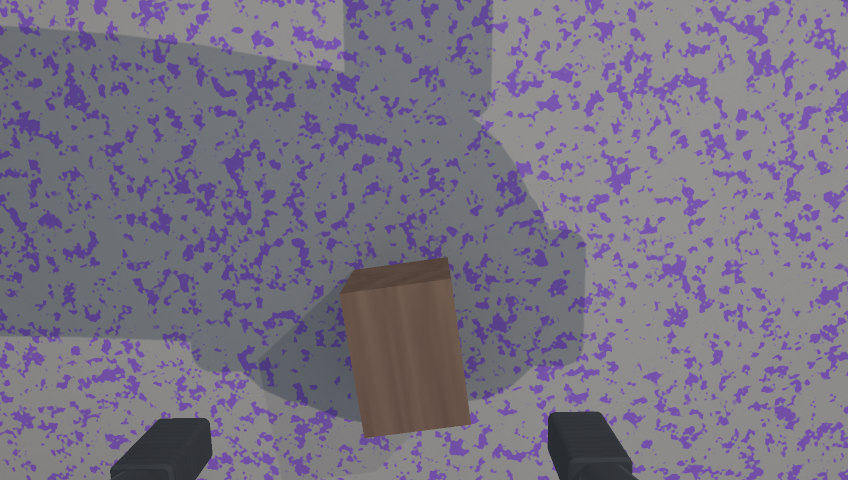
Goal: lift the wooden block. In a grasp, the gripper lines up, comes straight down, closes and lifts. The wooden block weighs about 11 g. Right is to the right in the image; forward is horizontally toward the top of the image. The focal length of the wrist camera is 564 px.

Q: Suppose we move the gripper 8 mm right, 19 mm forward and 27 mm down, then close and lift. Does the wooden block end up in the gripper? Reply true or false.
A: true
